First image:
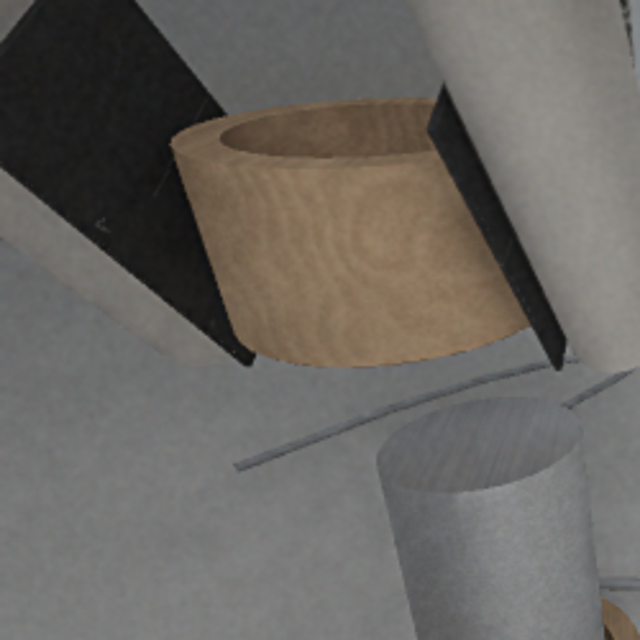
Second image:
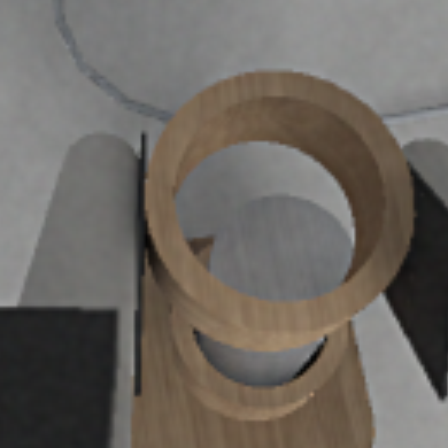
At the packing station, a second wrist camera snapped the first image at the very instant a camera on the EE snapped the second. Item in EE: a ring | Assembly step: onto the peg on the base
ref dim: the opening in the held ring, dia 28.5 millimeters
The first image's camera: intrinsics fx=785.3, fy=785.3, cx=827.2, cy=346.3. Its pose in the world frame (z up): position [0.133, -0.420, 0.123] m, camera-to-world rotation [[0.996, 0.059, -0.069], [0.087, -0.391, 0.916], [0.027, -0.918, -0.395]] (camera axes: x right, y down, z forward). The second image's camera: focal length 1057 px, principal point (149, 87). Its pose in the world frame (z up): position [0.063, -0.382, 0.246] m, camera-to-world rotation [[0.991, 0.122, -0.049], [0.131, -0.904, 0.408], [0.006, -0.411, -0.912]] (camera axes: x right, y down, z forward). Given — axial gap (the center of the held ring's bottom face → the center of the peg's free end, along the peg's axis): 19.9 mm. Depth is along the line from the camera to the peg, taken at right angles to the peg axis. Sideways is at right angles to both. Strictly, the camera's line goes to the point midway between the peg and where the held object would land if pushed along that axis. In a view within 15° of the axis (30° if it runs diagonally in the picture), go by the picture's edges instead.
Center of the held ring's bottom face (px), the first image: (412, 298)
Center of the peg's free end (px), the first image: (483, 439)
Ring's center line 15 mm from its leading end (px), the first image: (386, 179)
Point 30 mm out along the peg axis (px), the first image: (446, 219)
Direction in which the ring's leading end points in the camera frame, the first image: [-0.04, 0.89, 0.46]
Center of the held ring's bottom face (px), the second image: (262, 230)
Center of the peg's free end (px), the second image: (284, 265)
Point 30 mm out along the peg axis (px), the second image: (309, 212)
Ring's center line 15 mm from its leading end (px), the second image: (274, 206)
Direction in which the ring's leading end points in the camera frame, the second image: [-0.02, 0.35, 0.94]
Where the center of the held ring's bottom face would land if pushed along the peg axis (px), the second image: (250, 263)
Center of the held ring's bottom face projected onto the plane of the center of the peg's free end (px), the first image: (439, 438)
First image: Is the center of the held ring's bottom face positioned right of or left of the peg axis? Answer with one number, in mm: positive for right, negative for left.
-5.2
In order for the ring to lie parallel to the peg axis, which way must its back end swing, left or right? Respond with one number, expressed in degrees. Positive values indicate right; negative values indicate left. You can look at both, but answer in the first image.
+1.2
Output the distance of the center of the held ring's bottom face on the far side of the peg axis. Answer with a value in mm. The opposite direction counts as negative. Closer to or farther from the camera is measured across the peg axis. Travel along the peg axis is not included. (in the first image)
+2.8
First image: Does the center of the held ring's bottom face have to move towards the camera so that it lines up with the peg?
Yes
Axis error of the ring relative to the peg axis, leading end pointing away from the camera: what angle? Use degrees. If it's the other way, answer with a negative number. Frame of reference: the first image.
+3.8
